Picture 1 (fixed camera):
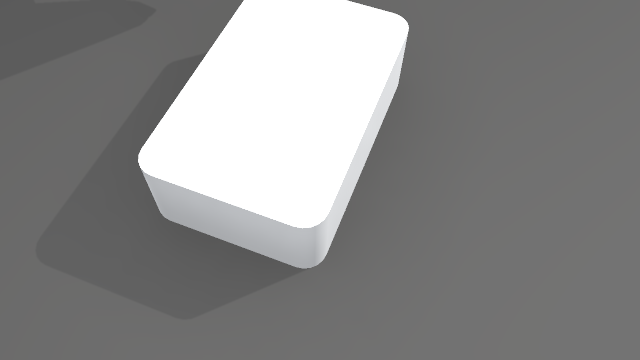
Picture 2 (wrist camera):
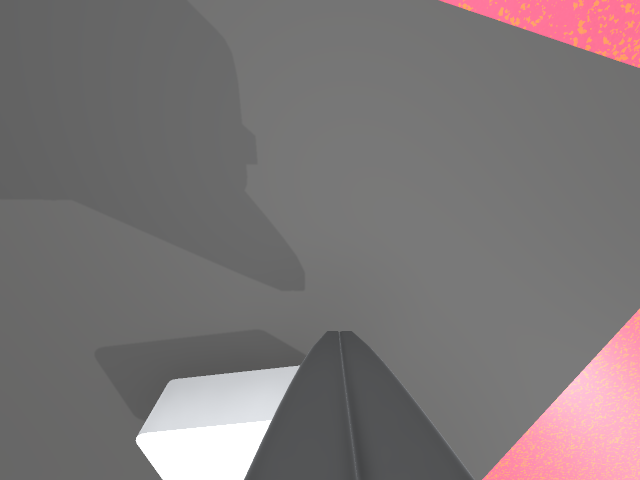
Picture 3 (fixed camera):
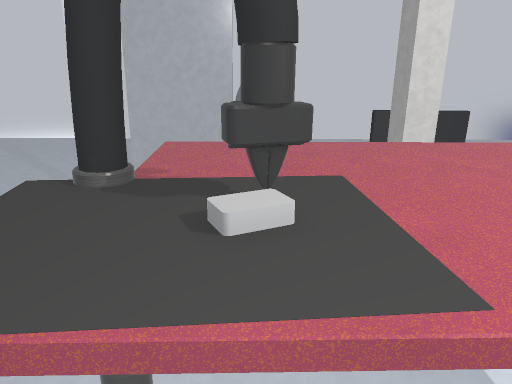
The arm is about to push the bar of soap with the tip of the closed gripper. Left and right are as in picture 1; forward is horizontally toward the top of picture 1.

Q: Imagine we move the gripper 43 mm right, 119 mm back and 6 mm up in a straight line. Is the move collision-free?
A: No
